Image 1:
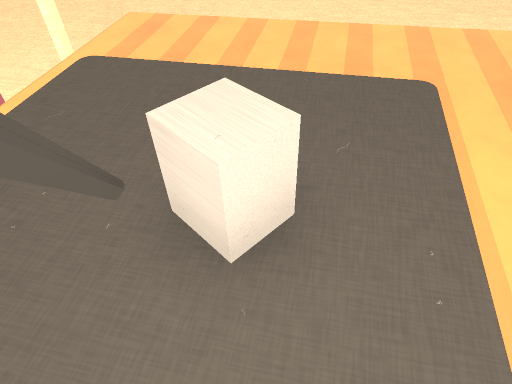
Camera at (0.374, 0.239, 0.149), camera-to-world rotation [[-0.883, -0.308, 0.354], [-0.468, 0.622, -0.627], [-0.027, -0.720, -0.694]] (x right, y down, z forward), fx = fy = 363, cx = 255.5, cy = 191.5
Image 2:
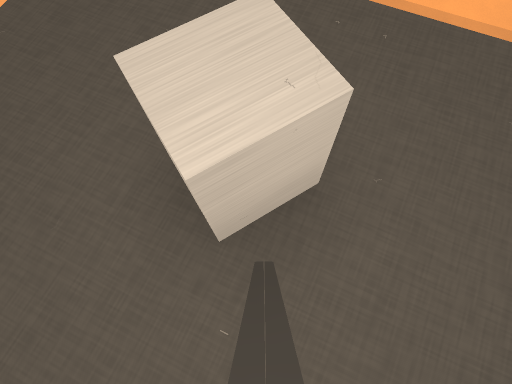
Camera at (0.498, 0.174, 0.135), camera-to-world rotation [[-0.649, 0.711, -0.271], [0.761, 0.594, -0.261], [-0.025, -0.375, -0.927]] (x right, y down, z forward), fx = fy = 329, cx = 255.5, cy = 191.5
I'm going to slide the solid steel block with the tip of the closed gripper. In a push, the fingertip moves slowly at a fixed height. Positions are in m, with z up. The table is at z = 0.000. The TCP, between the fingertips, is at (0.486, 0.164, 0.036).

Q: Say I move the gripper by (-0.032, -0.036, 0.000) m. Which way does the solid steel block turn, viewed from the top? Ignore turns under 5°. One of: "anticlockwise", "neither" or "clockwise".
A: neither

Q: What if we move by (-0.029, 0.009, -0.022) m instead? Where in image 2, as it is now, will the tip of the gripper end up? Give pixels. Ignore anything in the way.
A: (333, 234)
